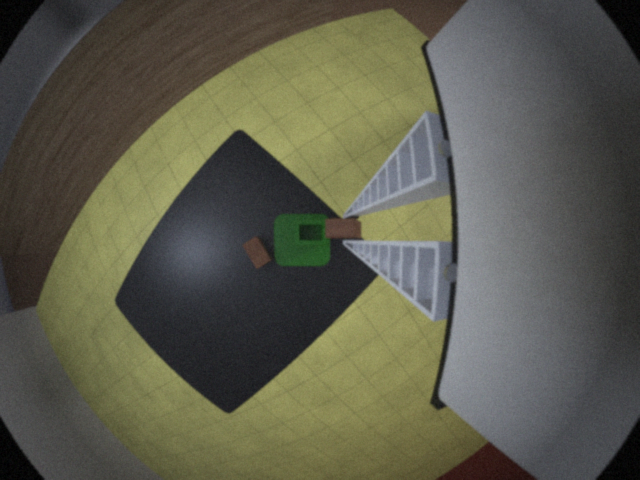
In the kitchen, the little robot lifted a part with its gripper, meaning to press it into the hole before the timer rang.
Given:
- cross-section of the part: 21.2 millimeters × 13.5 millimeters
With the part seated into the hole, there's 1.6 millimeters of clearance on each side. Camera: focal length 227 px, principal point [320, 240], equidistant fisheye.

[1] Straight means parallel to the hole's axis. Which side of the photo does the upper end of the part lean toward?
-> The left.

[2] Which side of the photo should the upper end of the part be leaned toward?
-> The right.

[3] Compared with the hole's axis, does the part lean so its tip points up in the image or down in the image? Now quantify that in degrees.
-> down, 0.9 deg

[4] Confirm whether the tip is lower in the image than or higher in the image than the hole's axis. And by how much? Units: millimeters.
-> higher, 1.2 mm

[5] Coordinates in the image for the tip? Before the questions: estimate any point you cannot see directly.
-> [349, 230]

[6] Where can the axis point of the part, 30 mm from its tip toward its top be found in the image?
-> [341, 228]

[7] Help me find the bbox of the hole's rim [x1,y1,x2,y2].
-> [299, 224, 322, 240]

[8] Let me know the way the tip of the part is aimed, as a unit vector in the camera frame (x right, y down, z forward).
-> [0.32, 0.00, 0.95]

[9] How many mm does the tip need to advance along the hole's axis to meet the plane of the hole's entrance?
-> Can't tell exactly when looking along the axis: about 29 to 53 mm. A side view would settle it.

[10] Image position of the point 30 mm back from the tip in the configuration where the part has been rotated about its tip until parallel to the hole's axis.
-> [356, 229]

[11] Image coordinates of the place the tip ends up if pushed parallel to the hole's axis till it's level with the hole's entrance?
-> [340, 231]
